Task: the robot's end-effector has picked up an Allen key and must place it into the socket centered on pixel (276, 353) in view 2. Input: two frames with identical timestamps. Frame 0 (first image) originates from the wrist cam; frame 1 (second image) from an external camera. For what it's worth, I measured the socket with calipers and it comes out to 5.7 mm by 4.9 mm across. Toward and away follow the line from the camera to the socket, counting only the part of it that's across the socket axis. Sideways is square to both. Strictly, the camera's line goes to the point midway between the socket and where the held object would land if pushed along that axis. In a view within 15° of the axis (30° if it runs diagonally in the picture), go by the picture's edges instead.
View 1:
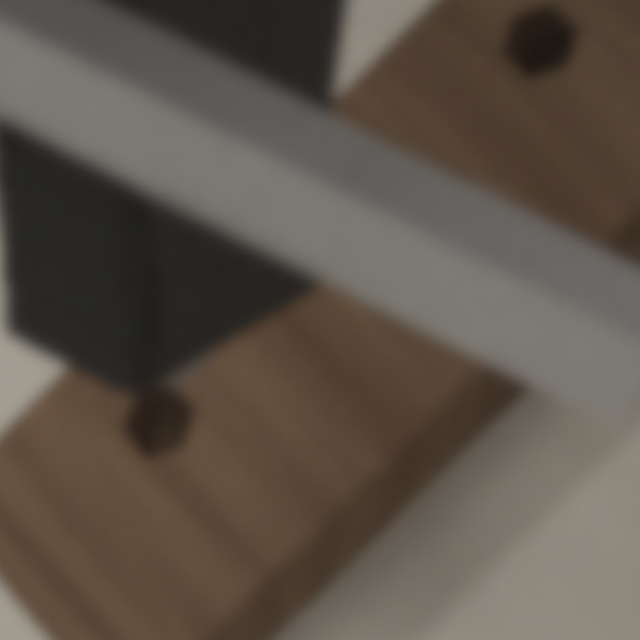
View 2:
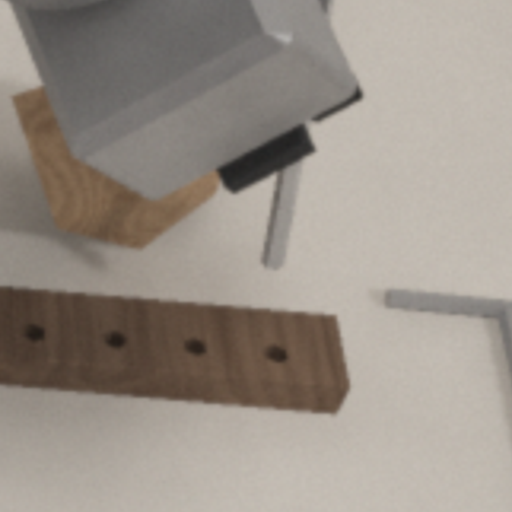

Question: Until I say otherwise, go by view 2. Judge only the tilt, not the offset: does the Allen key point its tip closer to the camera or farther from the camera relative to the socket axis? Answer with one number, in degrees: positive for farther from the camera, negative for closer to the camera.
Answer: -7.6

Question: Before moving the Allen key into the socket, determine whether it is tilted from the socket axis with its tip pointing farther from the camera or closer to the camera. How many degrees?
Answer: 7.6° closer

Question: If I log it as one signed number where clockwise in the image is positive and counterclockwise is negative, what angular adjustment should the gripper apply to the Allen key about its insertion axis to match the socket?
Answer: 19.2°

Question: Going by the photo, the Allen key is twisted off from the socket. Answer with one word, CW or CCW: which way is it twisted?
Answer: CCW
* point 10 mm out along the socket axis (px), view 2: (289, 326)
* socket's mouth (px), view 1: (158, 420)
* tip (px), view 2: (272, 264)
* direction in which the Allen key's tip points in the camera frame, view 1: [0.09, 0.16, 0.98]
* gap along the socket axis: 23 mm
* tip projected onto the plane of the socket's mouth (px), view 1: (290, 417)
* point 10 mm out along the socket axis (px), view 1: (106, 393)
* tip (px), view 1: (175, 347)

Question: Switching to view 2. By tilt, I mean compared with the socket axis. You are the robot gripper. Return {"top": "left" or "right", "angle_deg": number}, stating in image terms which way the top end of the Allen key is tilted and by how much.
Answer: {"top": "left", "angle_deg": 11.1}
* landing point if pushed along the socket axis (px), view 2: (242, 329)

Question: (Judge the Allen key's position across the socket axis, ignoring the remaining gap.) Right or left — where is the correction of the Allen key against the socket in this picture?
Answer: Right

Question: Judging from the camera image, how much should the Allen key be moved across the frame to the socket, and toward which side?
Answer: 9 mm toward the right

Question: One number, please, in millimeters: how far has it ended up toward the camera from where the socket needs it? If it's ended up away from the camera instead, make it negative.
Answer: -3 mm
